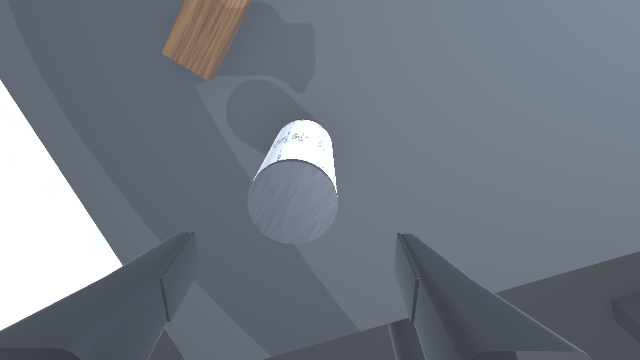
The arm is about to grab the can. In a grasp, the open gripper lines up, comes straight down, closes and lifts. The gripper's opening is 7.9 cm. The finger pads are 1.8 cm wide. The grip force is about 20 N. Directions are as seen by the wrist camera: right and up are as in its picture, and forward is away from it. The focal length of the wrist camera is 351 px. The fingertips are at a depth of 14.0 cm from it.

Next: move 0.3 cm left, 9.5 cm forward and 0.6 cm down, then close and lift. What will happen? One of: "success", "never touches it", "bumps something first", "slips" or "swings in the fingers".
slips
